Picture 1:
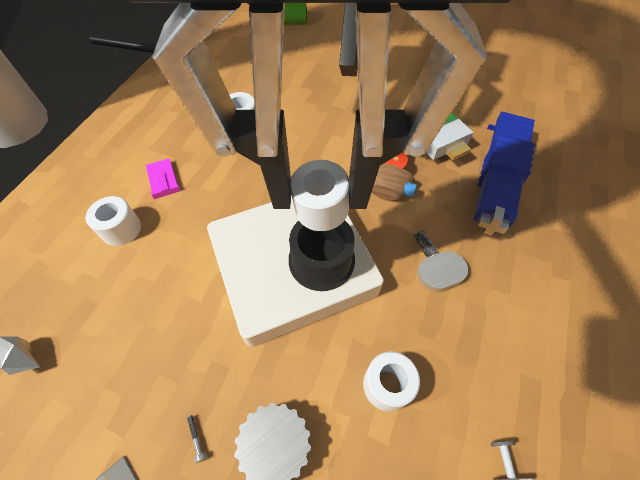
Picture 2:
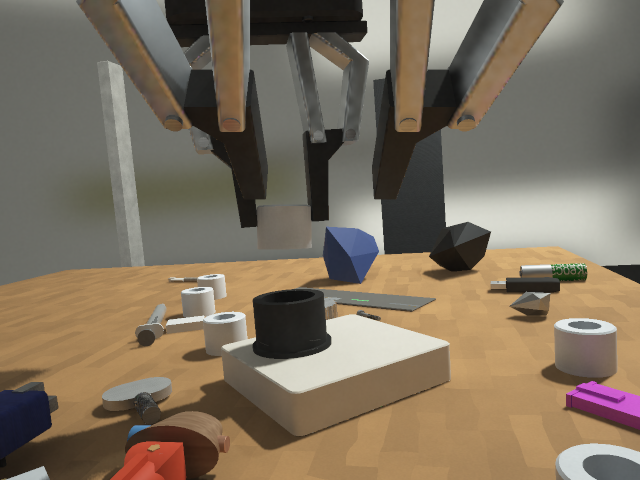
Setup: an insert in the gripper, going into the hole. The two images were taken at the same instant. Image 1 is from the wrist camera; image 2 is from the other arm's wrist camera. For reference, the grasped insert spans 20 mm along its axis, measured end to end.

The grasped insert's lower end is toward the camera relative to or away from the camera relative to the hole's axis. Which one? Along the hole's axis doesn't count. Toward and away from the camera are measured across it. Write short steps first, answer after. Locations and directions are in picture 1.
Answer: Picture 1: lower end at (322, 207), hole at (321, 239)
Picture 2: lower end at (284, 248), hole at (288, 296)
Let g be the gap along the axis, d the offset away from picture 1's camera, and s the offset to the right in picture 1
s ≈ 0.0 mm
In picture 1 it looks 14.8 mm out along the axis: 0.51 g + 0.86 d = 14.8
In picture 2 it looks 22.4 mm out along the axis: 0.98 g - 0.2 d - 0.01 s = 22.4
Solving: g = 23.5 mm, d = 3.3 mm
Final answer: Away
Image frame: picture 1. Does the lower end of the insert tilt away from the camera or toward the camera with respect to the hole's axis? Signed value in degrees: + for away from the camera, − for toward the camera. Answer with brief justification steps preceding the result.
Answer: Lower end at (322, 207)
10 mm back along its center line: (320, 195)
If it were straight, that would be at (322, 194)
The difference has a component of 1.2 px toward the camera
At about 1.79 px/mm, that's 1.2 / 1.79 = 0.7 mm
Its rear end leans asin(0.7 / 10) = 4° that way, so its lower end points away from the camera
Final answer: 4
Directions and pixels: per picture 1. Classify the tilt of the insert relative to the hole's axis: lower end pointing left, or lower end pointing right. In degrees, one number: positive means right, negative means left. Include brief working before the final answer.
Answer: Lower end at (322, 207)
10 mm back along its center line: (320, 195)
If it were straight, that would be at (322, 194)
The difference has a component of 1.5 px left
At about 2.24 px/mm, that's 1.5 / 2.24 = 0.7 mm
Its rear end leans asin(0.7 / 10) = 4° that way, so its lower end points right
Final answer: 4
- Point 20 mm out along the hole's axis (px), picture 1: (322, 217)
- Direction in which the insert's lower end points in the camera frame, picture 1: [0.07, 0.45, 0.89]
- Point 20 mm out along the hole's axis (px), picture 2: (284, 255)
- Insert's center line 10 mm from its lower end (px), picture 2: (284, 226)
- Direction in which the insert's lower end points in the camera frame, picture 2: [0.02, 1.00, 0.02]
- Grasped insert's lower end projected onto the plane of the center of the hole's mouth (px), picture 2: (288, 297)
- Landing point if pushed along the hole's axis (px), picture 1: (321, 233)
